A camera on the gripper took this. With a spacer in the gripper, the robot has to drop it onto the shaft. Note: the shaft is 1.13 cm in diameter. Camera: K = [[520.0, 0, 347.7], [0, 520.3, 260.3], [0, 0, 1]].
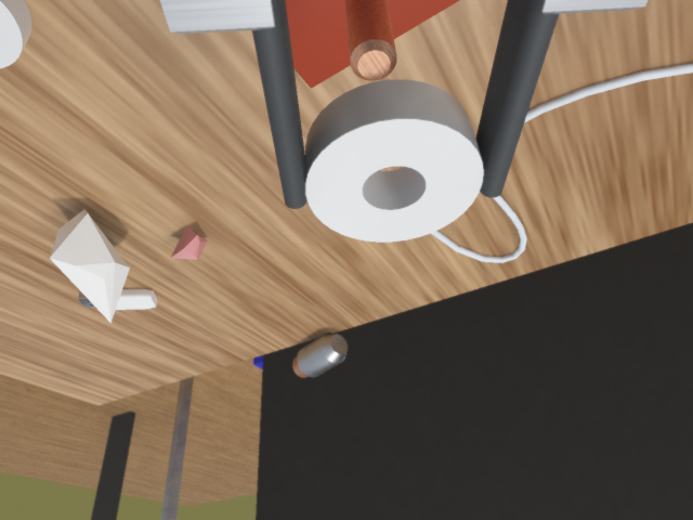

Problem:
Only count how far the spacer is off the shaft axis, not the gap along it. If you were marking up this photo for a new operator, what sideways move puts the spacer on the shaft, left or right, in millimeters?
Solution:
Left, 0.7 mm
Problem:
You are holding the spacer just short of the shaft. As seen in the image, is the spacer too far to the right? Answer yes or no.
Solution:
Yes
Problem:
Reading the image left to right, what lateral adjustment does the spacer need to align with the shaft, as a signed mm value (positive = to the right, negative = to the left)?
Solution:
-0.7 mm
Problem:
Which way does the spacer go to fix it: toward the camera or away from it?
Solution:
Toward the camera, 4.2 mm.
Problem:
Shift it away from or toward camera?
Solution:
Toward
